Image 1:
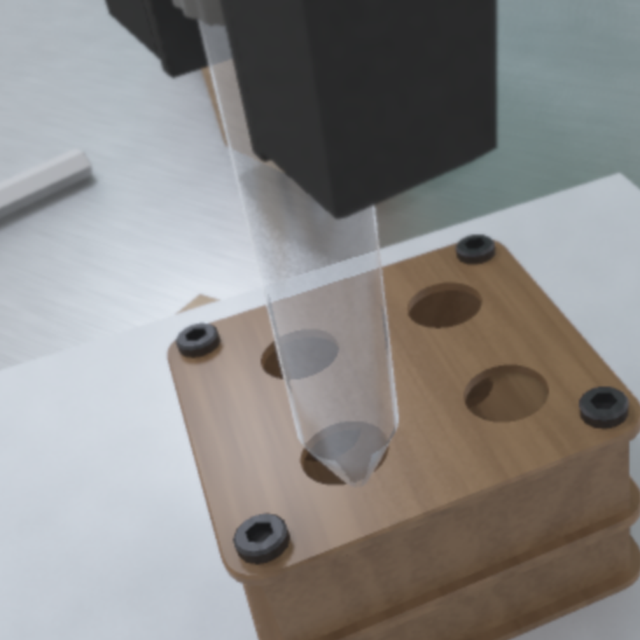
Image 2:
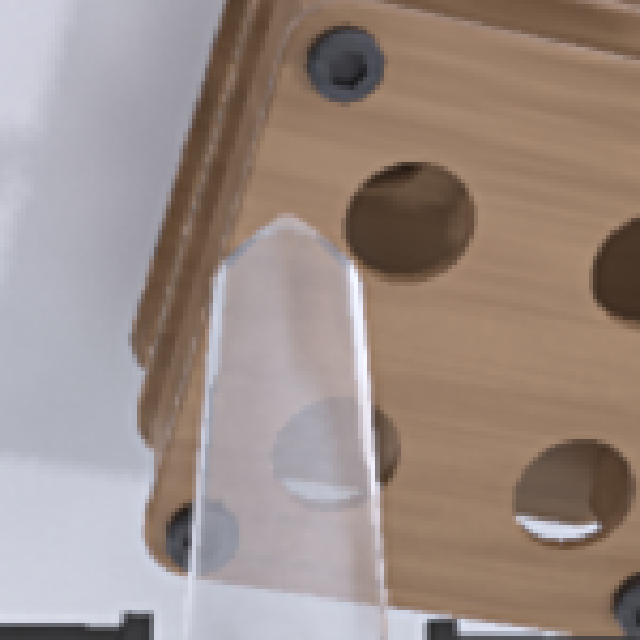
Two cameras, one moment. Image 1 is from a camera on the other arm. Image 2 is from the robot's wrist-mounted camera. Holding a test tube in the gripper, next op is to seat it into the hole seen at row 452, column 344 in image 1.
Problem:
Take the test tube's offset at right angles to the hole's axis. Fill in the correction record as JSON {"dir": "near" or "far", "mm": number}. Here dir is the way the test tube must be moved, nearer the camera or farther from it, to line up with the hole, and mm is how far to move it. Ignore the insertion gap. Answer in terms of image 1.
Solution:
{"dir": "far", "mm": 12.8}
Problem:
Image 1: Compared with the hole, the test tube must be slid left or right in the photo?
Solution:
Left
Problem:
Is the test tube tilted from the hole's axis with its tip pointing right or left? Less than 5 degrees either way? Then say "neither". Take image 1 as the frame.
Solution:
neither
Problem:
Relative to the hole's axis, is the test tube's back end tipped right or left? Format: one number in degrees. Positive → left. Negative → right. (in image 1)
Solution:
-4
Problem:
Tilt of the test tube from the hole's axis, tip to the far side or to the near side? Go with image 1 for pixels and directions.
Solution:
far side
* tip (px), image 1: (357, 477)
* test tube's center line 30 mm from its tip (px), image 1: (324, 291)
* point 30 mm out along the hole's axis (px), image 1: (292, 271)
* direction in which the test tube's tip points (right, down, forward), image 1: [0.01, 0.69, 0.73]
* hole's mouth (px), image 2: (409, 223)
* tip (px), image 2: (287, 230)
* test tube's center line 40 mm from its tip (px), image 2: (286, 563)
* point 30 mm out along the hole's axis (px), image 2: (493, 421)
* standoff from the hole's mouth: 7.4 mm
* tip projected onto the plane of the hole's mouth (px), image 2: (276, 190)
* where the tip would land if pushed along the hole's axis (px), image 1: (368, 517)
